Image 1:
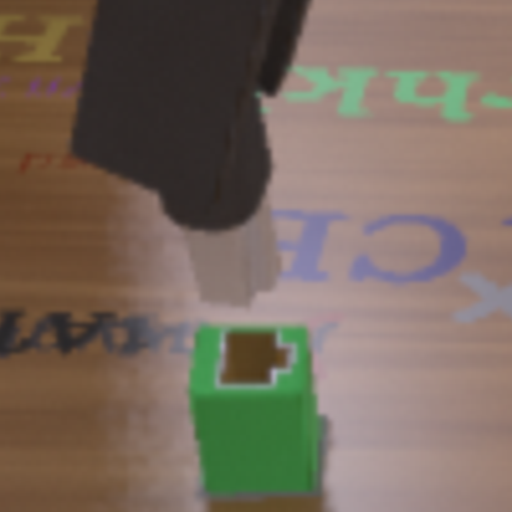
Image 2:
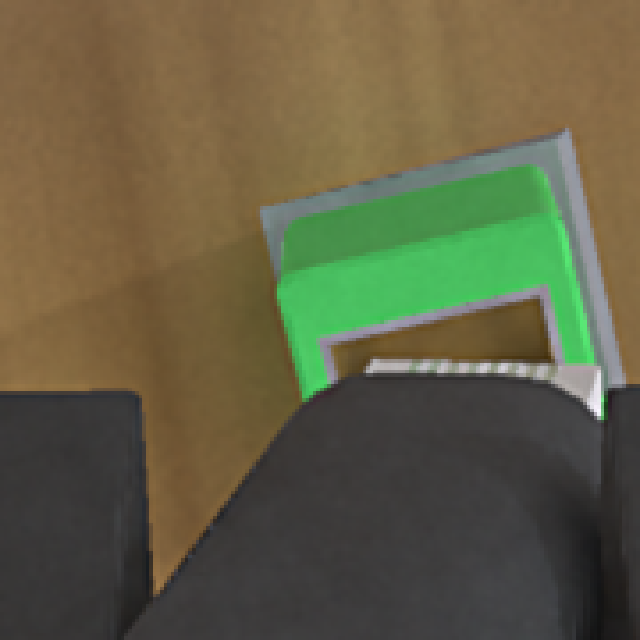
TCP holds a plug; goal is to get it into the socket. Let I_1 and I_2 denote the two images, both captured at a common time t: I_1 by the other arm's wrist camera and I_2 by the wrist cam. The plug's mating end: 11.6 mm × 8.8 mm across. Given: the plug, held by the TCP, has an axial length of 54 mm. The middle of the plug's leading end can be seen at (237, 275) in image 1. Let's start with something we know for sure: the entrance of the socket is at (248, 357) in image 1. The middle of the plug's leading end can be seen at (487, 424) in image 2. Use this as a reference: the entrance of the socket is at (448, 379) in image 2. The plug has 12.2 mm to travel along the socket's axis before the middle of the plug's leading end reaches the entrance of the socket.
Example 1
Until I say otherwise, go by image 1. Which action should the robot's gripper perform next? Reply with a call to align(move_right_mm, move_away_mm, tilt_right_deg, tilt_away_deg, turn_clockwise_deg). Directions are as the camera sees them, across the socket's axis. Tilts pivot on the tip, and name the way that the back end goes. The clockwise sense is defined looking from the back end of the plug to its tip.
align(-0.2, -1.7, 3, 8, -13)
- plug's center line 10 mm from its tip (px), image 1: (225, 218)
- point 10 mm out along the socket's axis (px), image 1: (239, 297)
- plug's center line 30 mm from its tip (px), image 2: (403, 598)
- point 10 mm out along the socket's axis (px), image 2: (454, 423)
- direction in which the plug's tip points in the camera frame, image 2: [0.15, -0.28, 0.95]
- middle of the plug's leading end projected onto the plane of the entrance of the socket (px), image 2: (478, 371)
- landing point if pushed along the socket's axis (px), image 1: (248, 350)
